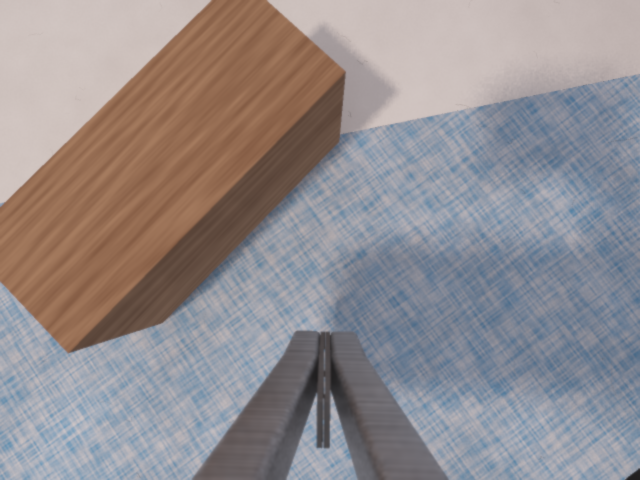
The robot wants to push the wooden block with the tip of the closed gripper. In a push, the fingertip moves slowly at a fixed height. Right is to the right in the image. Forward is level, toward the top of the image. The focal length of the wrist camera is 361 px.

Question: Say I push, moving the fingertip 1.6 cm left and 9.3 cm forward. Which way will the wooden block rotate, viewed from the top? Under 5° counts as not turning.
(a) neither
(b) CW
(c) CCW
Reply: c

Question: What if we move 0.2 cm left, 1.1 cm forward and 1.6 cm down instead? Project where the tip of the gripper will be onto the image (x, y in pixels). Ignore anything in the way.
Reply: (320, 312)

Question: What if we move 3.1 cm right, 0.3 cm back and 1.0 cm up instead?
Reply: (417, 364)

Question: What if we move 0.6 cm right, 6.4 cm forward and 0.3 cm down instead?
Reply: (340, 178)

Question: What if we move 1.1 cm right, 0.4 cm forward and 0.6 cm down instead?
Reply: (352, 333)

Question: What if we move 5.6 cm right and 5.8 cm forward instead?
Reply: (474, 191)

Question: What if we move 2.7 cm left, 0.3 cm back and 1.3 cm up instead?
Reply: (244, 366)
